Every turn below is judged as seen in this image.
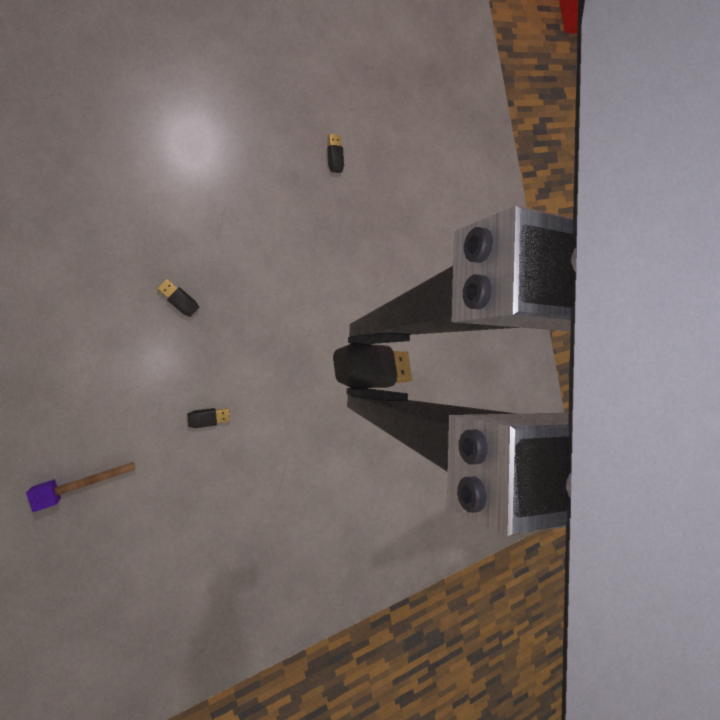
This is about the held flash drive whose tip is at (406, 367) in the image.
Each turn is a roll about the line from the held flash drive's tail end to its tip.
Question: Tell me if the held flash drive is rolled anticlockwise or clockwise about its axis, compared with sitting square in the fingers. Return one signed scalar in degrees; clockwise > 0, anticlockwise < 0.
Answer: -14
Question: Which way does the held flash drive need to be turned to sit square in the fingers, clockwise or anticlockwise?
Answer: clockwise
